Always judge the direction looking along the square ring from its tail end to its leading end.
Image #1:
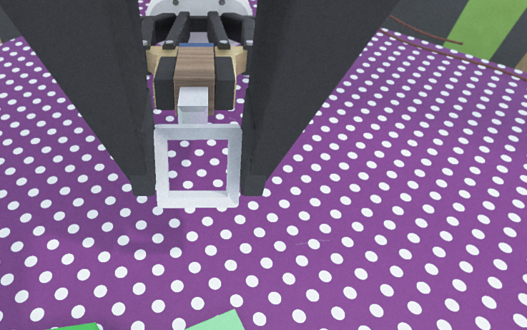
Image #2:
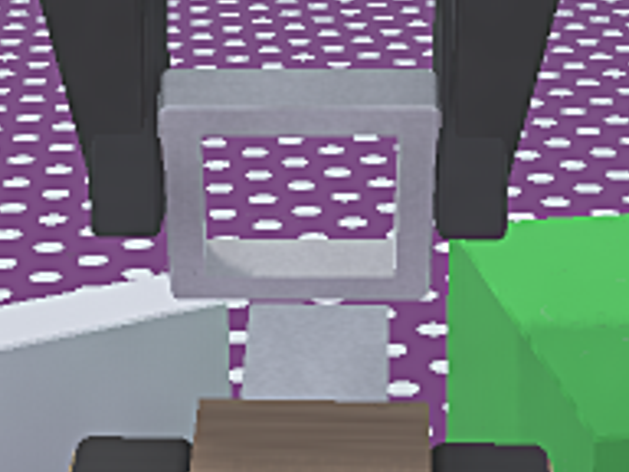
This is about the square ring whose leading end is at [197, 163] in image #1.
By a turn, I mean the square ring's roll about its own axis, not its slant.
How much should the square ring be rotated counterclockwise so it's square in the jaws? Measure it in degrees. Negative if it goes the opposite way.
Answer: 0
